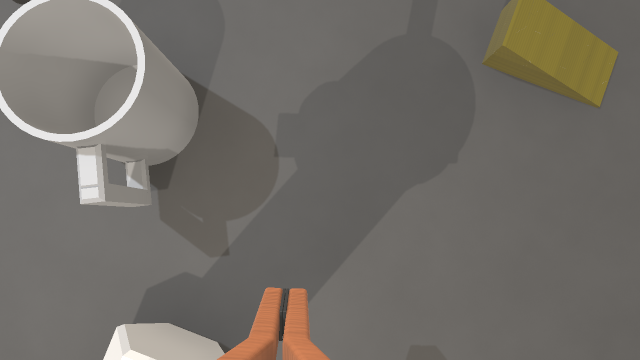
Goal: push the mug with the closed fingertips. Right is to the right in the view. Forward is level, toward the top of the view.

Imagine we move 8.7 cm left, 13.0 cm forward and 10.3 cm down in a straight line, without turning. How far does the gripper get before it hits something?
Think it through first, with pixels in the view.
Path of the gripper's tip: [285, 302] to [159, 60]
Height above the table: 12.6 cm to 2.3 cm
After 12.6 cm, a finger hits the mug at [121, 116].
Answer: About 12.6 cm
